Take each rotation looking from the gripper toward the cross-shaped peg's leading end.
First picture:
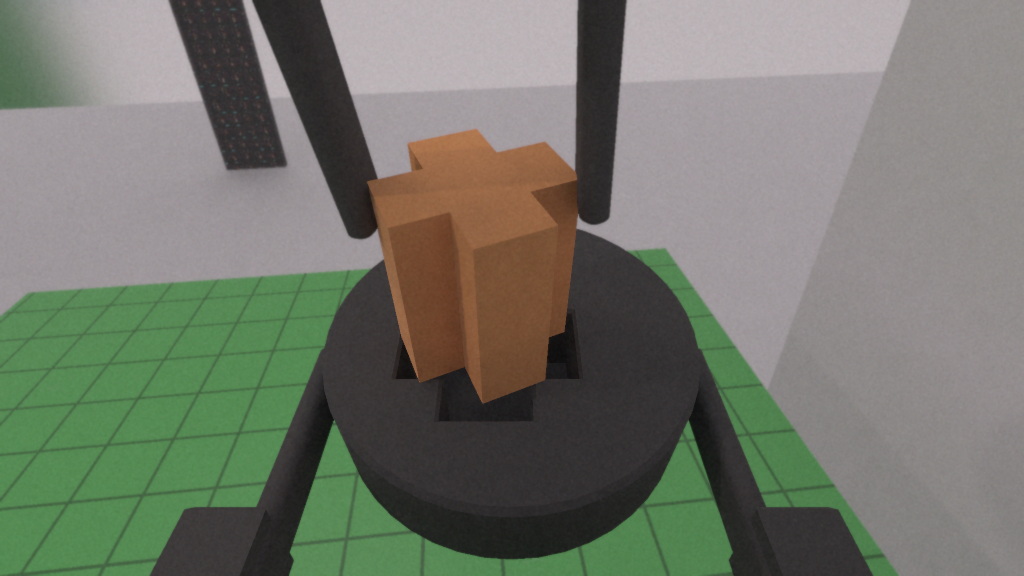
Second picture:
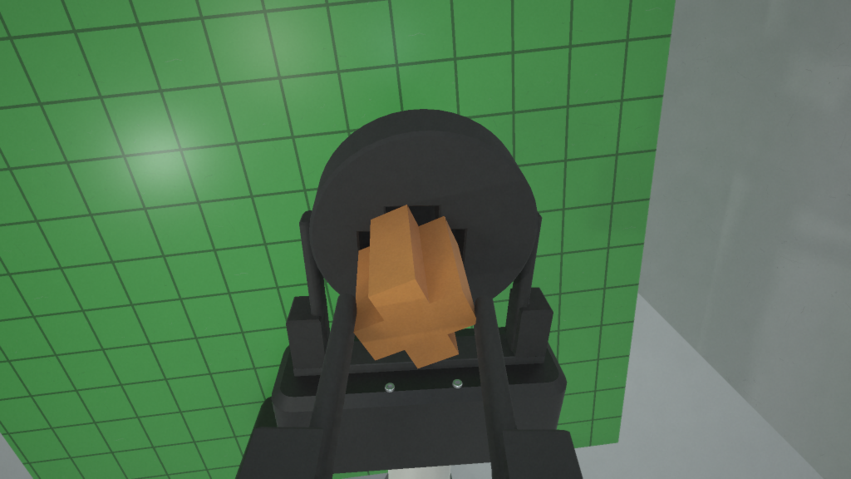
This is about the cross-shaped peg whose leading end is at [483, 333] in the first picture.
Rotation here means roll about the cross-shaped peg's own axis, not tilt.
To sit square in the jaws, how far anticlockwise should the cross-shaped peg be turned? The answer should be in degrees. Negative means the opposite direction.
-24

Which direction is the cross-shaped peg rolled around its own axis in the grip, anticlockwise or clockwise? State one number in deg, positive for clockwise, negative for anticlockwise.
-24
